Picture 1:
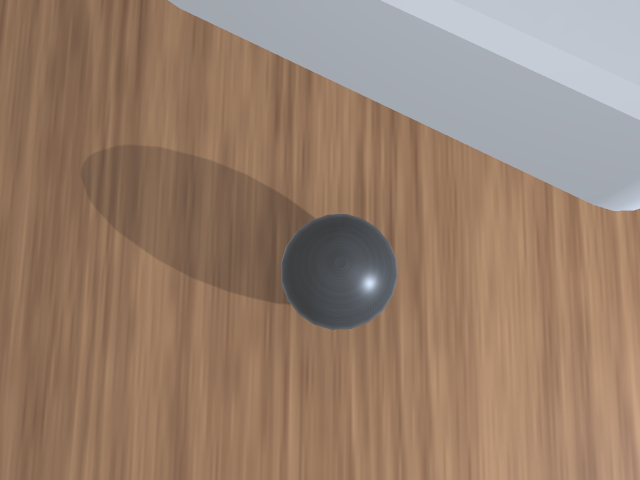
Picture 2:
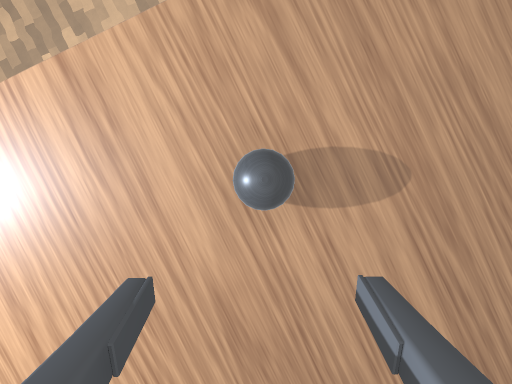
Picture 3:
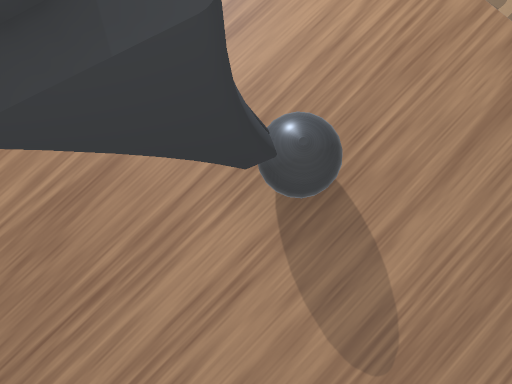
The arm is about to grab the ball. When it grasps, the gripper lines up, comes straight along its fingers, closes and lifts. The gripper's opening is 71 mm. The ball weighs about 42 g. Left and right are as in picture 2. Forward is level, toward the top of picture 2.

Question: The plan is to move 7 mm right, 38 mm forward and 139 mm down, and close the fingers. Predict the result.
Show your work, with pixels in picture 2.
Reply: Open fingertips: [220, 181] and [307, 180]
Their height above the table: 31 mm
Way in: clear.
The fingers overlap it by 20 mm from their tips.
Width at the pads: 49 mm
Once gripped, the pads press on it about 10° from head-on.
Weight: about 42 g
Center of mass: [263, 179]
The pads can hold that.
Answer: It's held firmly, and lifts cleanly.
